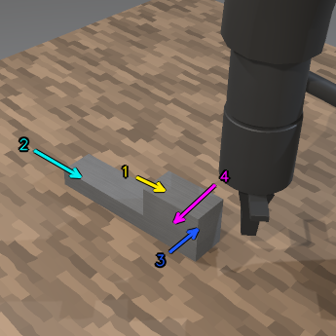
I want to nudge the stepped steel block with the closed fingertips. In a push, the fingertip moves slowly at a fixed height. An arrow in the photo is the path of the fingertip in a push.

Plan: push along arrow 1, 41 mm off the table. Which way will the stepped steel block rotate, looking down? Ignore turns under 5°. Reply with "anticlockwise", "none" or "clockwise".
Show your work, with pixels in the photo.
The push goes from [137, 177] to [163, 190].
In the photo, it goes mostly right.
The center of mass is at [153, 205]. Projected to the push's height, it's at [154, 183].
The push's line passes through the center of mass.
Pushing right, through the center of mass, slides it with almost no turn.
Answer: none
